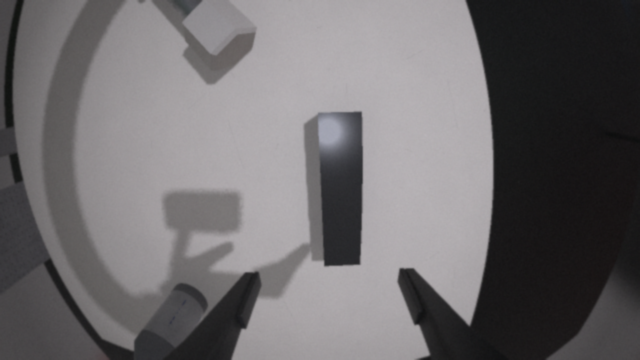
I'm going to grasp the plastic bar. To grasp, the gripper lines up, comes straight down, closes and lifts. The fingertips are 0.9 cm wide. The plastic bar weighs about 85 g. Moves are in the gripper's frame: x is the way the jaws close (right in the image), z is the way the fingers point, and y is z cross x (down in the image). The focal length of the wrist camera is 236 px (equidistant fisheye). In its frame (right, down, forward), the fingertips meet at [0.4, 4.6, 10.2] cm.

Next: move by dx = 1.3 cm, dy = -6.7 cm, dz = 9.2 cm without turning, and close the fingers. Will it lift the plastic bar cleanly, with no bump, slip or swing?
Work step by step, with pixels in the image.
Open fingertips: [299, 123] and [385, 122]
Their height above the table: 1.4 cm
Way in: clear.
The fingers overlap it by 1.0 cm from their tips.
Width at the pads: 3.0 cm
Once gripped, the pads press on it head-on.
Weight: about 85 g
Center of mass: [341, 192], 5.6 cm horizontally from the middle of where it's gripped
The pads can hold that.
Answer: Yes
